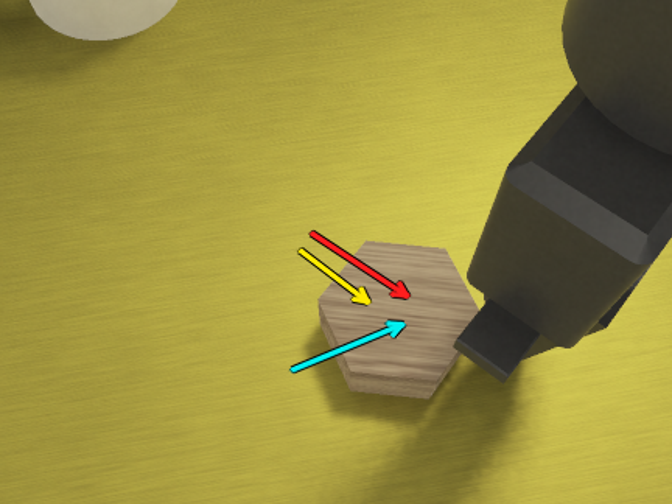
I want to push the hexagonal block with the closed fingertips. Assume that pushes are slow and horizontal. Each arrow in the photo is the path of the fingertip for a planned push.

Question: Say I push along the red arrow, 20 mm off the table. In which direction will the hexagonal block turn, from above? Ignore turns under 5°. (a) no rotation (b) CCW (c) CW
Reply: c
